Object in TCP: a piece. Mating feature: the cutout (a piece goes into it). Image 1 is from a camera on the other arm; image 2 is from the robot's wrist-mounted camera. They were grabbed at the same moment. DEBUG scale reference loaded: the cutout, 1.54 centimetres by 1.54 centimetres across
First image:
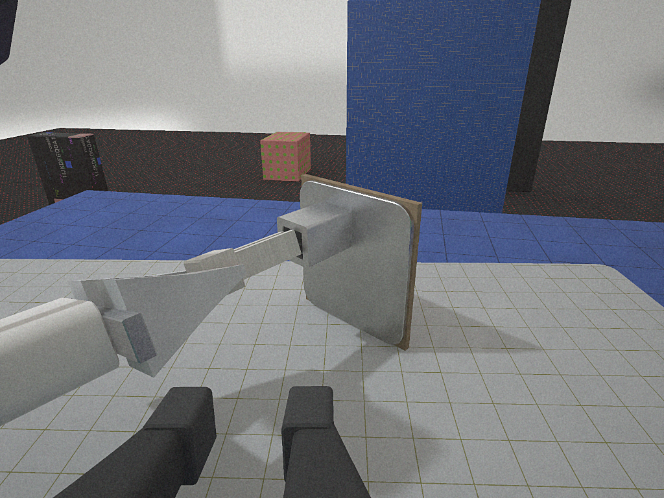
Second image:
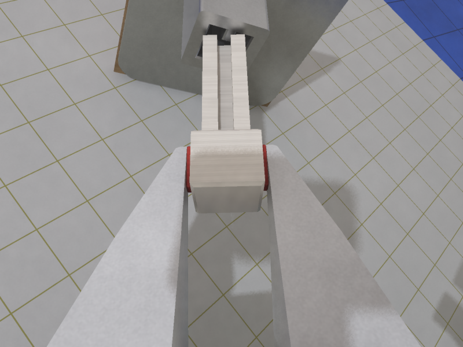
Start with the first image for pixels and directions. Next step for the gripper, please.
Turn the piece 21° clockwise, as seen from its tail end. Then push it straight in.
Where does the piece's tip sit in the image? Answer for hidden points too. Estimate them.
[290, 242]
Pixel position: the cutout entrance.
[292, 242]
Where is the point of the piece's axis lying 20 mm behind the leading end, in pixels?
[262, 254]
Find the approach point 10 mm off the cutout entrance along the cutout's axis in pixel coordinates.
[279, 247]
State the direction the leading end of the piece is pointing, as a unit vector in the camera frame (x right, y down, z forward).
[0.68, -0.32, 0.66]
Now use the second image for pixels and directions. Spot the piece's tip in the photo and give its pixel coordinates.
[224, 50]
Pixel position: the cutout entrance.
[223, 47]
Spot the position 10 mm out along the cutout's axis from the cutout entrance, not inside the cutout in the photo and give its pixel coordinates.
[224, 68]
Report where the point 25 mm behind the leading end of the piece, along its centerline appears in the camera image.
[225, 105]
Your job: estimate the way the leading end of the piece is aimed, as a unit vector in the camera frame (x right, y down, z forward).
[-0.03, -0.88, 0.47]
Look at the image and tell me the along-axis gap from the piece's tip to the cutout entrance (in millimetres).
2
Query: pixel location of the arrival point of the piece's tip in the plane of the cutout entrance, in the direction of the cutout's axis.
[224, 46]
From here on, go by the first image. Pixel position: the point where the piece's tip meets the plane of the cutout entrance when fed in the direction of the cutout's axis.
[292, 241]
